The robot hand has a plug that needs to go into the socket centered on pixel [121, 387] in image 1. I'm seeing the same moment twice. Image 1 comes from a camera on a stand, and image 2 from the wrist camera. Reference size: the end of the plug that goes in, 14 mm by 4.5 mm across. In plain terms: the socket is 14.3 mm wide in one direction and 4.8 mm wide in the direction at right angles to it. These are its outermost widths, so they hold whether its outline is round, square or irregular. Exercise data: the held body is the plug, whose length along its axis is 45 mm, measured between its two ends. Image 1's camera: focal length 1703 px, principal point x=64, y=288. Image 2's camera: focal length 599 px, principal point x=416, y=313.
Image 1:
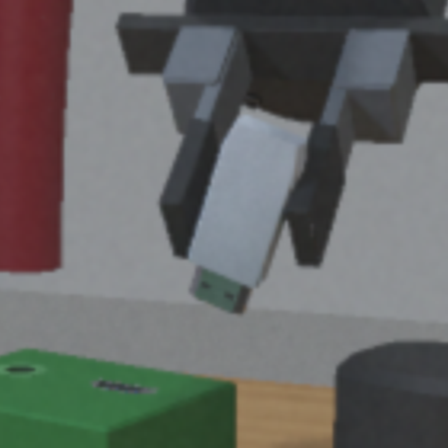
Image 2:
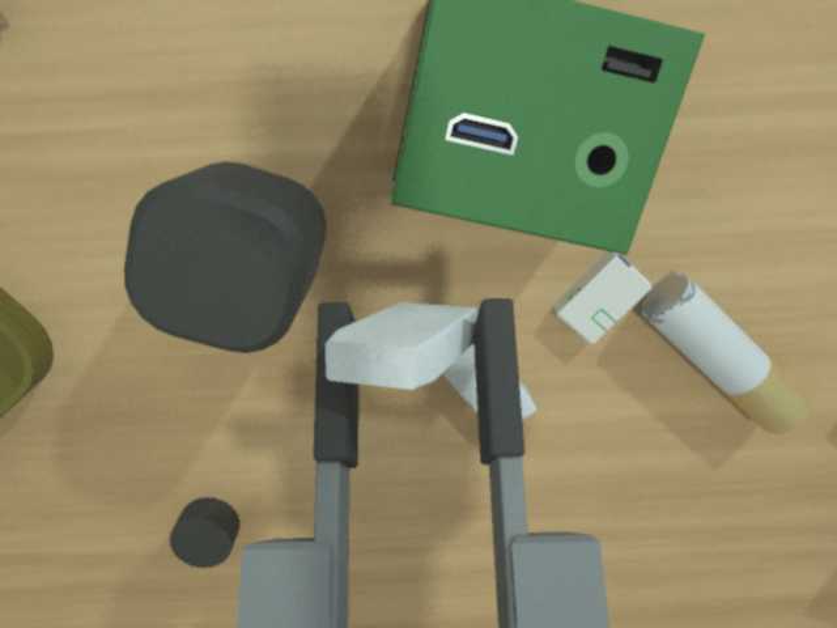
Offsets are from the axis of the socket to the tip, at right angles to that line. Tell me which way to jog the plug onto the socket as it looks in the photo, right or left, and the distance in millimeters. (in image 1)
Left, 20.9 millimeters

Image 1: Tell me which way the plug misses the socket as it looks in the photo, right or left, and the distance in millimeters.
Right, 20.9 millimeters

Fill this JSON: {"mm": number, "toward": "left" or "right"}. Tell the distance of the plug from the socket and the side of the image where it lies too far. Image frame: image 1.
{"mm": 20.9, "toward": "right"}

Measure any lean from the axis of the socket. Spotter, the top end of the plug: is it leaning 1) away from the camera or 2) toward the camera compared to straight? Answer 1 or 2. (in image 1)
2

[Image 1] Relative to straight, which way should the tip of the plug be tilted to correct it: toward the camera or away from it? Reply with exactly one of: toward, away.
toward

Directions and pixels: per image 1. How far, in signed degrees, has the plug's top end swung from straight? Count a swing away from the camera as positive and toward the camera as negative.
-16°

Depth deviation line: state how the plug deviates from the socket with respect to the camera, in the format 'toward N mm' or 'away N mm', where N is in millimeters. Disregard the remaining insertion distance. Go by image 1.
away 33.7 mm

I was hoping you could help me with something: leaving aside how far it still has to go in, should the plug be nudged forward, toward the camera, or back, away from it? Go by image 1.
forward

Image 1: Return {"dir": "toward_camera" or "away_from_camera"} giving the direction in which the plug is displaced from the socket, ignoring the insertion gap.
{"dir": "away_from_camera"}

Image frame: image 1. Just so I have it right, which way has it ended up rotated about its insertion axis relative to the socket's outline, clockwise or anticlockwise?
Anticlockwise

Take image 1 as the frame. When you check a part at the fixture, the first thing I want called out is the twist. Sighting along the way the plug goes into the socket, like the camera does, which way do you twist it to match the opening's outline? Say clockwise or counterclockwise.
clockwise

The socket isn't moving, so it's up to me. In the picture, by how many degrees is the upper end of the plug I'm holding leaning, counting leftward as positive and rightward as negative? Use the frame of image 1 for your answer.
-15°

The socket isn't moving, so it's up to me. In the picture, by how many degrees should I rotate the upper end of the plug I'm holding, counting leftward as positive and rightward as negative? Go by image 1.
15°
